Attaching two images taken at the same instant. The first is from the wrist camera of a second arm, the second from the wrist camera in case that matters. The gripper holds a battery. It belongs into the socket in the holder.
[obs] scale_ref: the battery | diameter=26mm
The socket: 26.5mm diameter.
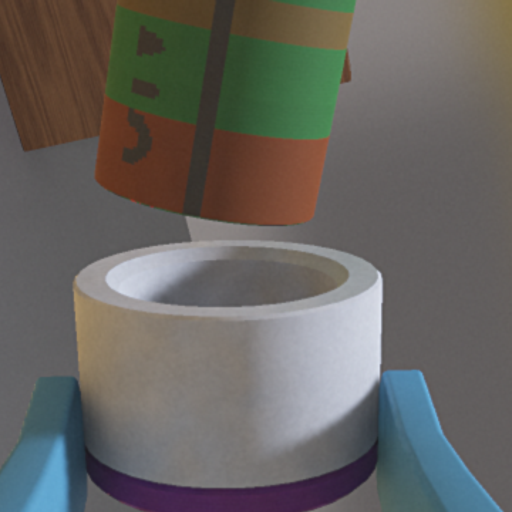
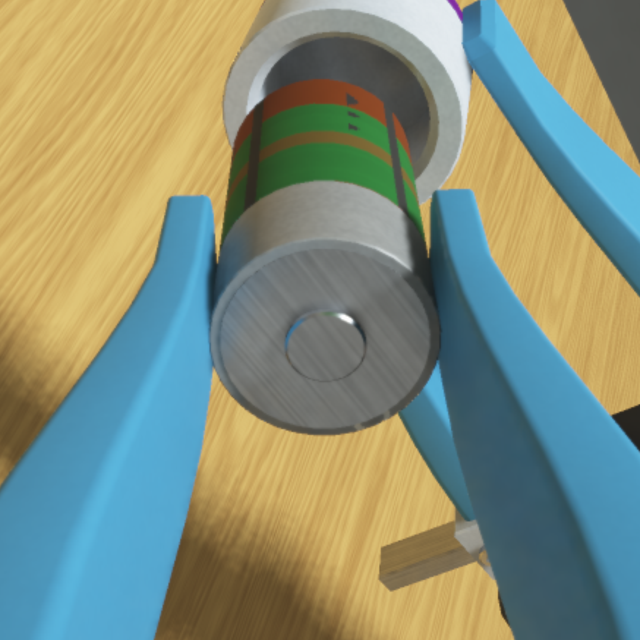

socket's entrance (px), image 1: (228, 274)
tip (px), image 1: (204, 197)
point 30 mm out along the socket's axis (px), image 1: (221, 12)
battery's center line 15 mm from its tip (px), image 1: (226, 67)
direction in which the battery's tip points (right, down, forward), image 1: [-0.19, 0.91, 0.36]
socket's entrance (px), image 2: (342, 122)
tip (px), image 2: (321, 162)
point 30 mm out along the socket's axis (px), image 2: (310, 226)
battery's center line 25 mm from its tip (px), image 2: (323, 240)
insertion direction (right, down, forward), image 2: [0.11, -0.55, 0.83]
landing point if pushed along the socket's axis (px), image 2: (330, 132)
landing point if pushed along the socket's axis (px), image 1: (207, 275)

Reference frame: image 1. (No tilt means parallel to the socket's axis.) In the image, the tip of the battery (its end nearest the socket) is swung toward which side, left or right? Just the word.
left

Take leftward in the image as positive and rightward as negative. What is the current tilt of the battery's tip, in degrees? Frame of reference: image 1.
11°

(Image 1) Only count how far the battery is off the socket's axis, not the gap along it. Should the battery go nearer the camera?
No

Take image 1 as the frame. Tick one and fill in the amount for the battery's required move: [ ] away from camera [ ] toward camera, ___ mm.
Away from camera, 1 mm

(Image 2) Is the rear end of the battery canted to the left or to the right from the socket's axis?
right

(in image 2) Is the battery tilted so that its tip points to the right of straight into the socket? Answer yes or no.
no
